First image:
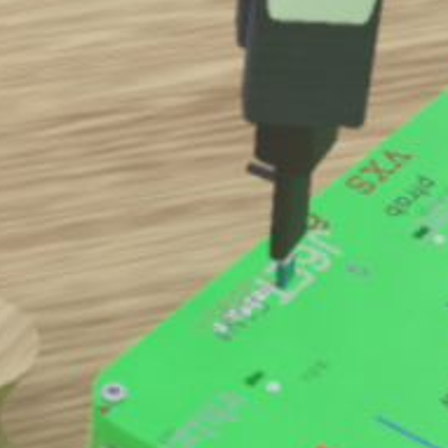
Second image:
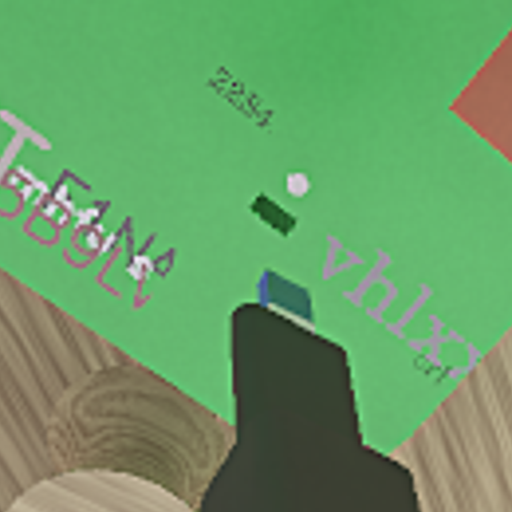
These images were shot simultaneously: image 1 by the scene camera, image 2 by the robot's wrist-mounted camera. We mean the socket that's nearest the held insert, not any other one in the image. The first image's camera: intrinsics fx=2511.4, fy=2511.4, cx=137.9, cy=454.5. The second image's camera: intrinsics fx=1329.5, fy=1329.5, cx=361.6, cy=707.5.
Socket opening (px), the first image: (254, 378)
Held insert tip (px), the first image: (284, 282)
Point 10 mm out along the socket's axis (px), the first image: (260, 333)
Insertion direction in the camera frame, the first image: [-0.08, 0.74, 0.67]
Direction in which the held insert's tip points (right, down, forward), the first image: [-0.02, 0.67, 0.74]
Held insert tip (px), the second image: (283, 287)
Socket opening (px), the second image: (273, 215)
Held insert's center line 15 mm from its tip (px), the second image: (294, 382)
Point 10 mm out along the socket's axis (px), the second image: (268, 256)
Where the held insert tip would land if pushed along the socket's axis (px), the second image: (292, 189)
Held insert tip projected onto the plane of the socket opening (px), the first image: (269, 385)
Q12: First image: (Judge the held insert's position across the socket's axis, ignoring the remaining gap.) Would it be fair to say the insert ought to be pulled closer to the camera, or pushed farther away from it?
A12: pushed
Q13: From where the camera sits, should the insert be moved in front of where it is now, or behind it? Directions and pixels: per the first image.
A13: behind
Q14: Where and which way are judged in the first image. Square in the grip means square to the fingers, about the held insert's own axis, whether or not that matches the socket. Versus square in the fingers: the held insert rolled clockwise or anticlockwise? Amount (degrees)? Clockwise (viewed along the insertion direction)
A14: 30° clockwise
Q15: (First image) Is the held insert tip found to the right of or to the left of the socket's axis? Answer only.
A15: Right
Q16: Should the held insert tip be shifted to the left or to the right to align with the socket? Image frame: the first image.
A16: Left
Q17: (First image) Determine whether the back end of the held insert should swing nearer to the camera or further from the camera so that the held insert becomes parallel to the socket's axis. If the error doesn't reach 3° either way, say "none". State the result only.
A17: Further
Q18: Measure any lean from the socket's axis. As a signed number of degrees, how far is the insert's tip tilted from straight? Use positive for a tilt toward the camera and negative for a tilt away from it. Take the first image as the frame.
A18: -6°
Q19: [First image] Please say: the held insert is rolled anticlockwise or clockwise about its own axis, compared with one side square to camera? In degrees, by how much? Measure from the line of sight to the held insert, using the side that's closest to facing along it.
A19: Can't tell exactly from this view: somewhere between 32° clockwise and 4° anticlockwise. I'd look again from closer, or from another side.
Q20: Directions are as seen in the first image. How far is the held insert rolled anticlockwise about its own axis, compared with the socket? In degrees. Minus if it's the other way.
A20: 7
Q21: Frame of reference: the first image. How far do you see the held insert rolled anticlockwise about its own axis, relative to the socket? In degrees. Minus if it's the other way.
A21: 7
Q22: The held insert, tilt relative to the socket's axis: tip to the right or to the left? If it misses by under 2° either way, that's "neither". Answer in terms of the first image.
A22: Right
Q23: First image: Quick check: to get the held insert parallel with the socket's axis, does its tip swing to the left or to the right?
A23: Left
